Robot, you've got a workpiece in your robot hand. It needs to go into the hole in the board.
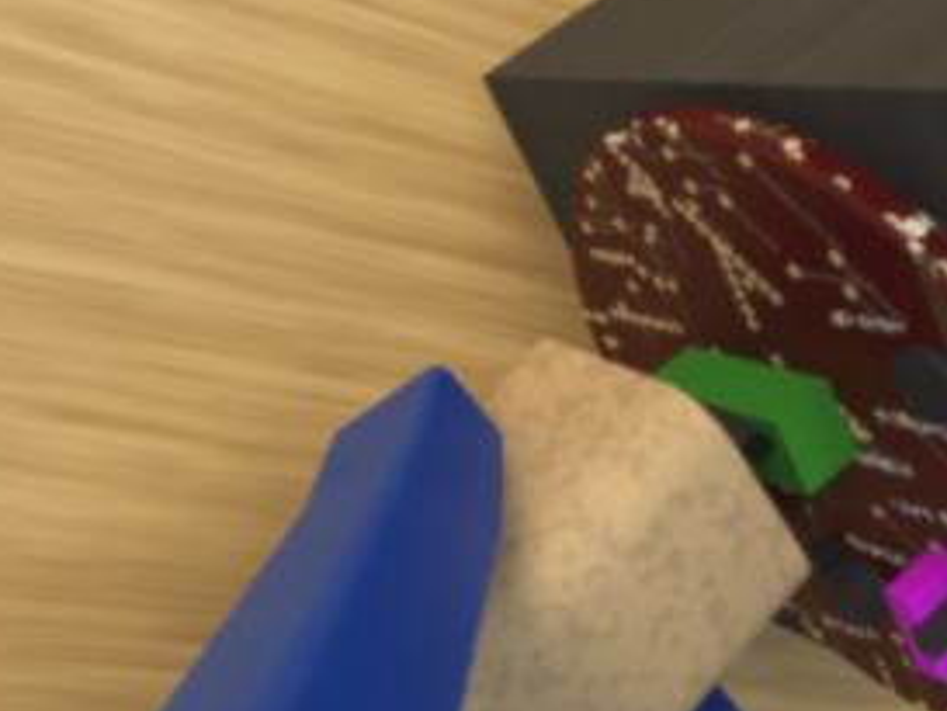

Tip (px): [709, 414]
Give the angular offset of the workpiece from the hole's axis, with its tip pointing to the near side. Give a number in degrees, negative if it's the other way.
5
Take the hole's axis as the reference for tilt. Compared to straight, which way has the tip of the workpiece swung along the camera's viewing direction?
Toward the camera
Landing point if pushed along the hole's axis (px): [714, 410]
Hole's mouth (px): [721, 437]
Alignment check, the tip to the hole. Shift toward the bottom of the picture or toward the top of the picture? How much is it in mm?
Down, 2 mm
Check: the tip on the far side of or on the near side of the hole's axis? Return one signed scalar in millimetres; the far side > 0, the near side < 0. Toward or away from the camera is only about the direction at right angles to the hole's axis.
-3
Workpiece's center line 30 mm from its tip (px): [495, 647]
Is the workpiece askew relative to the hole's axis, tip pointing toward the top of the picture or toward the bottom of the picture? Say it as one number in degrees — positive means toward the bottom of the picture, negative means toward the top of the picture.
-8
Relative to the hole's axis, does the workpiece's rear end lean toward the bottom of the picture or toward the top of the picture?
Down
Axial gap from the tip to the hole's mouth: 1 mm
